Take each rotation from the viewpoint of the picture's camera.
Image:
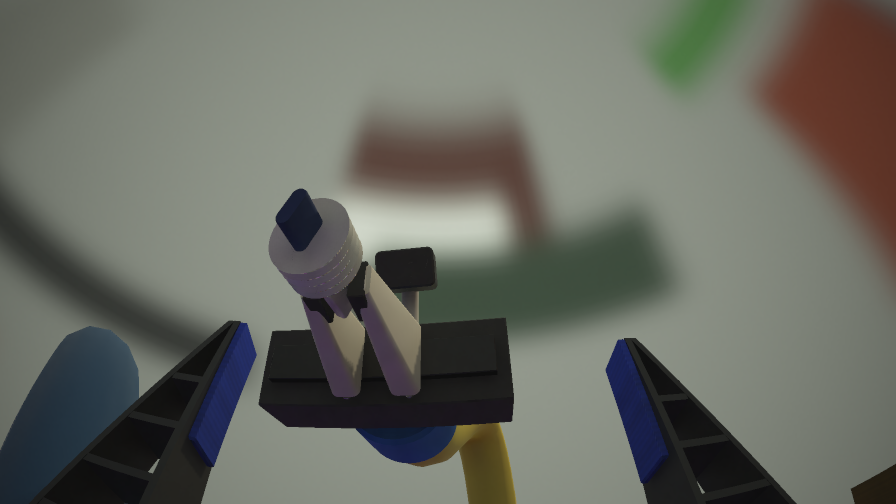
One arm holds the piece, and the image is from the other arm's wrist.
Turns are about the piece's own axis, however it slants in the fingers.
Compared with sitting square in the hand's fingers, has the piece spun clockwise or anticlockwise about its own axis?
clockwise
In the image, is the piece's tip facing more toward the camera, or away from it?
toward
